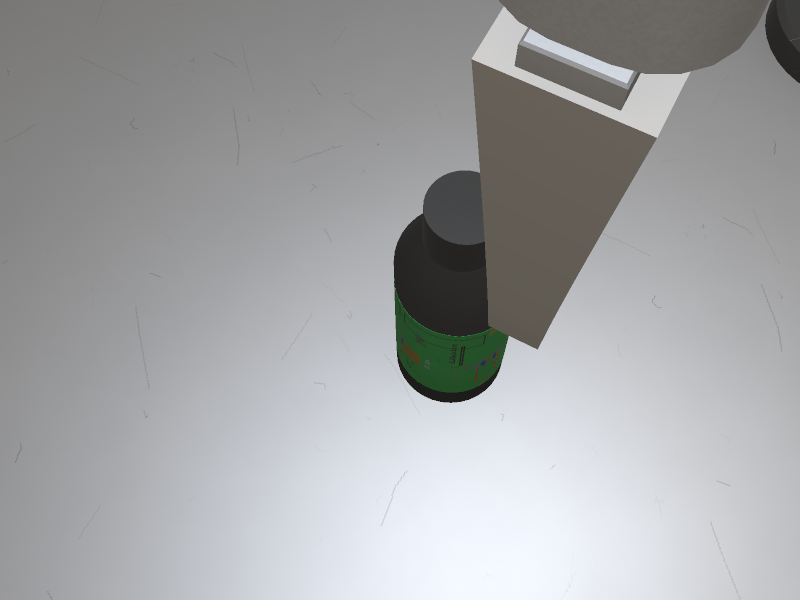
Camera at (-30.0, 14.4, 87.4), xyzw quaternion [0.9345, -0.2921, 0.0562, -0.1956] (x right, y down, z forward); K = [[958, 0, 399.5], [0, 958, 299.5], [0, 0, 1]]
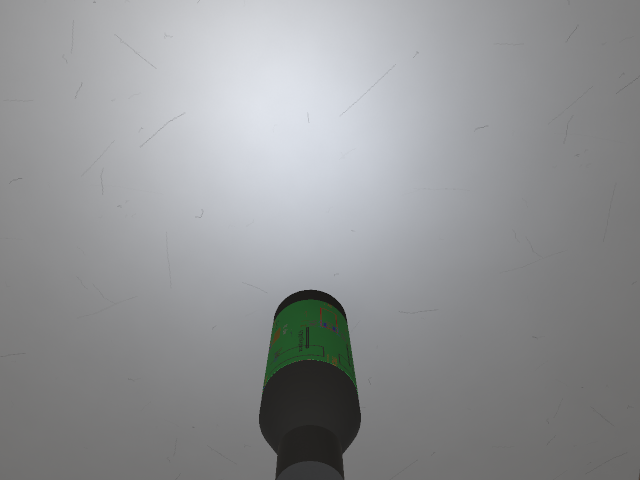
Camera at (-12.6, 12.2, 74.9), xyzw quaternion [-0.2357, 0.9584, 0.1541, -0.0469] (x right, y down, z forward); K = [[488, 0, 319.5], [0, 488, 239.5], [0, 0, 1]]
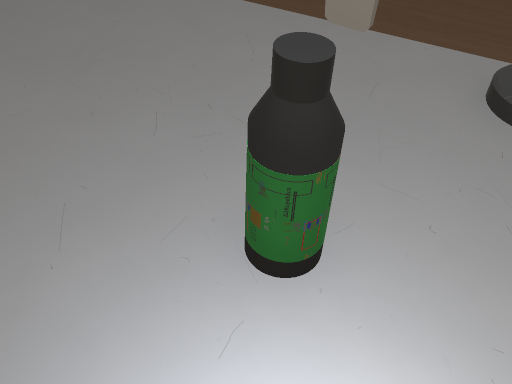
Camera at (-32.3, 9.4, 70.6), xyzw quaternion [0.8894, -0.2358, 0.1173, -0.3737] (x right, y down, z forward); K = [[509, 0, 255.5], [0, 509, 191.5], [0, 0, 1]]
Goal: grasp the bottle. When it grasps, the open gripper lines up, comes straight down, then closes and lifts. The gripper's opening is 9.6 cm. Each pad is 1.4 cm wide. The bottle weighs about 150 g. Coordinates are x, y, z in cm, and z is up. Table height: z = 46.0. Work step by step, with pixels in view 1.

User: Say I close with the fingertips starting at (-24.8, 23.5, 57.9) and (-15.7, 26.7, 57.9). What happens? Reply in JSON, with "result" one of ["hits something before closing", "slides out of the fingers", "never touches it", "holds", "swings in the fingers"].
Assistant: Open fingertips: (380, 366) and (540, 161)
Their height above the table: 11.9 cm
Way in: clear.
The fingers overlap it by 1.8 cm from their tips.
Width at the pads: 2.8 cm
Once gripped, the pads press on it head-on.
Weight: about 150 g
Center of mass: (455, 301), 0.7 cm horizontally from the middle of where it's gripped
The pads can hold that.
Answer: {"result": "holds"}
